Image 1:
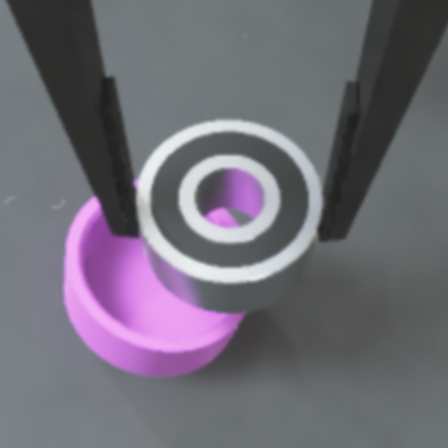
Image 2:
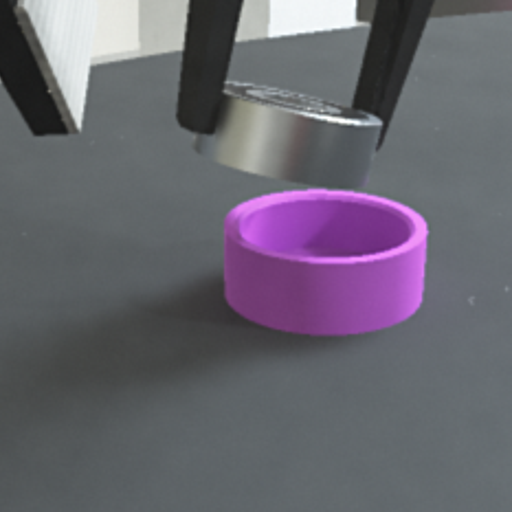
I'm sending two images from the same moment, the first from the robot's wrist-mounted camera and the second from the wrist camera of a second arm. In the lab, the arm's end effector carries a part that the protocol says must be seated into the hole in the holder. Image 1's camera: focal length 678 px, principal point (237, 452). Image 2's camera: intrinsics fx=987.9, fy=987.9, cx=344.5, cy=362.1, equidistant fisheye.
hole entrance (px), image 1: (164, 262)
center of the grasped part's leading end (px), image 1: (229, 236)
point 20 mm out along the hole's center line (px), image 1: (179, 215)
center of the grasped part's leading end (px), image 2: (279, 163)
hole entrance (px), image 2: (325, 223)
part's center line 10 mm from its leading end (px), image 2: (289, 119)
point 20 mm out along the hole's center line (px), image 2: (328, 140)
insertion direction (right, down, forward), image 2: [-0.04, 0.88, 0.48]
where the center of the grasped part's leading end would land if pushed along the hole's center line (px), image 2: (279, 232)
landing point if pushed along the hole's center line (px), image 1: (213, 272)
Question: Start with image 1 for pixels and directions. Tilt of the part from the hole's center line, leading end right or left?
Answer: right
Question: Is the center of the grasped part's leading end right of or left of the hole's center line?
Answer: right
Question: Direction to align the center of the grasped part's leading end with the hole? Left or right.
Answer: left
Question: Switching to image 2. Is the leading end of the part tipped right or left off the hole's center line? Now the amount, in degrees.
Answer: left, 11°
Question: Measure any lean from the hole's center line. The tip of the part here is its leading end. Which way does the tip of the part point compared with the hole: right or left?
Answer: Left
